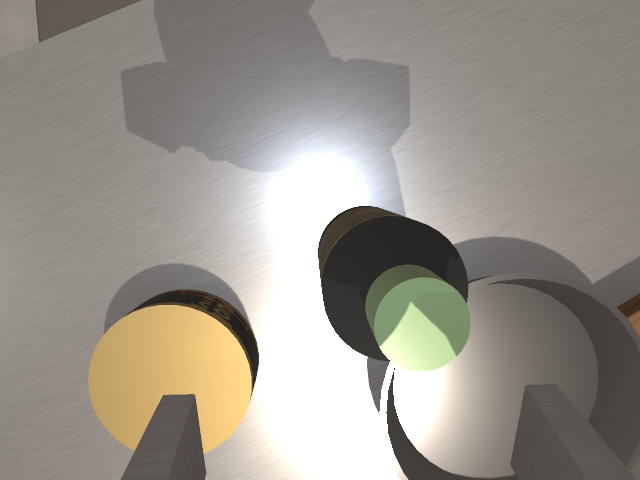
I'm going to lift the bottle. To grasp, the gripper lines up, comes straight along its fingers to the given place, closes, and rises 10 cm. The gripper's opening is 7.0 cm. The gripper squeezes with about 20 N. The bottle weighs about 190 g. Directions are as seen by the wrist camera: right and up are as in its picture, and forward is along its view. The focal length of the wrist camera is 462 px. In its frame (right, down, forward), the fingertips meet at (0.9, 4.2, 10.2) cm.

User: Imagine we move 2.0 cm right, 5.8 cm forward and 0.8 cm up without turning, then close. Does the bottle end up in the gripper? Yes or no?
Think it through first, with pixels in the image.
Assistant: Open fingertips: (301, 340) and (502, 335)
Their height above the table: 11.3 cm
Way in: clear.
The fingers overlap it by 2.5 cm from their tips.
Width at the pads: 2.8 cm
Once gripped, the pads press on it about 25° from head-on.
Weight: about 190 g
Center of mass: (380, 271)
The pads can hold that.
Answer: Yes

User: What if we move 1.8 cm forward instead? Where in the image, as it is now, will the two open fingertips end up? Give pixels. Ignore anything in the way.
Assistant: (219, 406) and (487, 398)

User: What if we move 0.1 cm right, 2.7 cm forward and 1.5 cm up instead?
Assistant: (231, 342) and (481, 336)
